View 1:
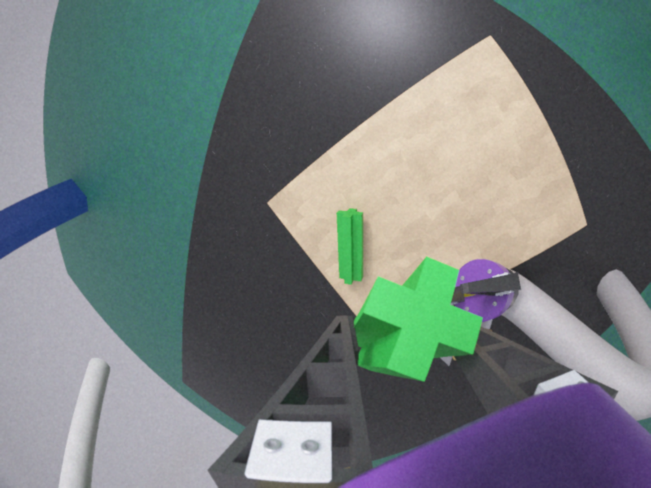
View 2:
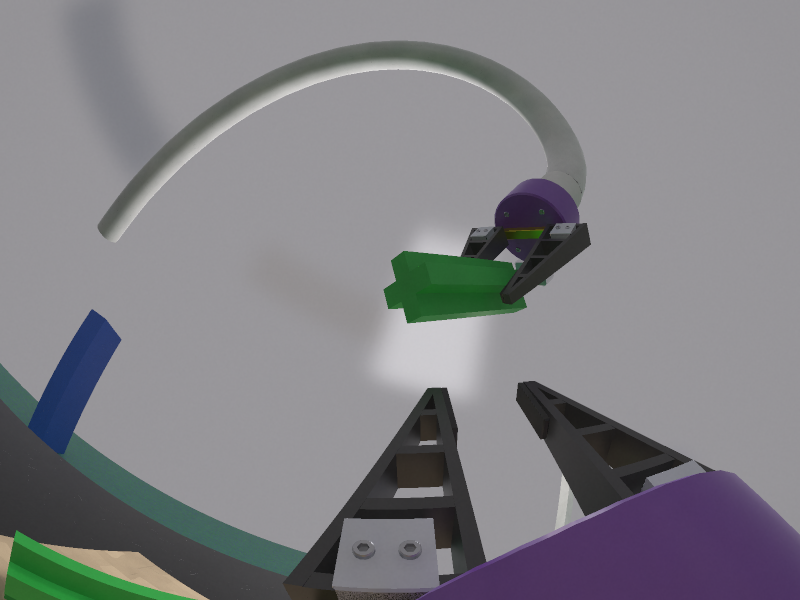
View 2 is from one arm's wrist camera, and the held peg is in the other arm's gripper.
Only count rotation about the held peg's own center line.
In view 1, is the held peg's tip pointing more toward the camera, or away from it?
away

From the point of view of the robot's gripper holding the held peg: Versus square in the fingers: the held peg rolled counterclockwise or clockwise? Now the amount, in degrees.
clockwise, 26°

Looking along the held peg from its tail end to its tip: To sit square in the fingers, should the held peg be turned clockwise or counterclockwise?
counterclockwise

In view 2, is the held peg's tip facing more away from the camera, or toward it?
toward
